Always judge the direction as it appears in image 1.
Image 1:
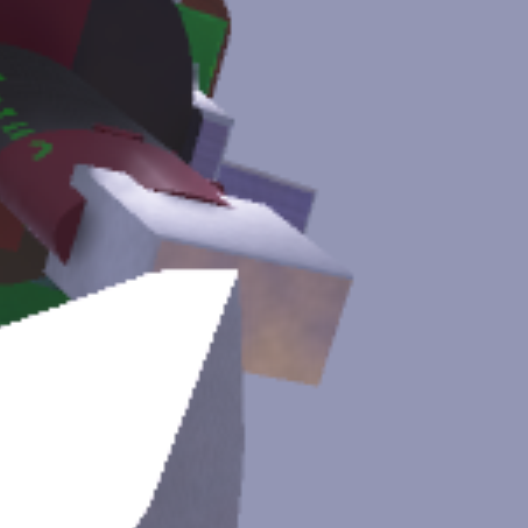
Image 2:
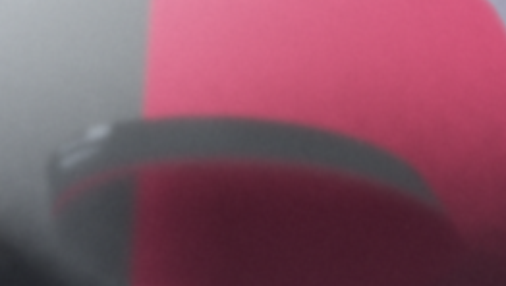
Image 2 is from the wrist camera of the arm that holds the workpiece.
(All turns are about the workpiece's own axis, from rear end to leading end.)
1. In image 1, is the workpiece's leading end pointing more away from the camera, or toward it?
Toward
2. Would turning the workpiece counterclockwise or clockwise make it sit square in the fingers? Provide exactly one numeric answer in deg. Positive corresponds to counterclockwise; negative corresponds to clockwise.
-5
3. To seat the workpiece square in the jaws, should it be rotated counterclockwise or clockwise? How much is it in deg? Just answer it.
5° clockwise
